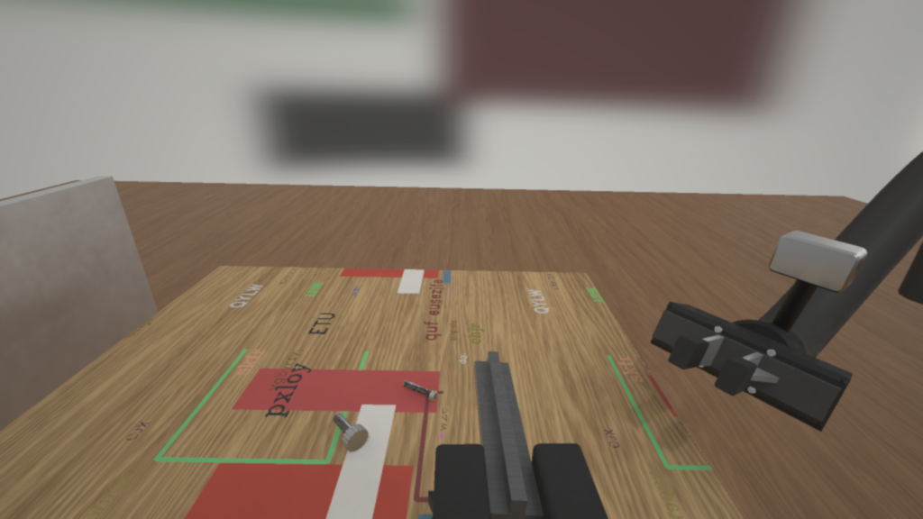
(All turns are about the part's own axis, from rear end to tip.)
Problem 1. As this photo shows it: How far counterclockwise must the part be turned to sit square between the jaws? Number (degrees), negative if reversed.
4.3
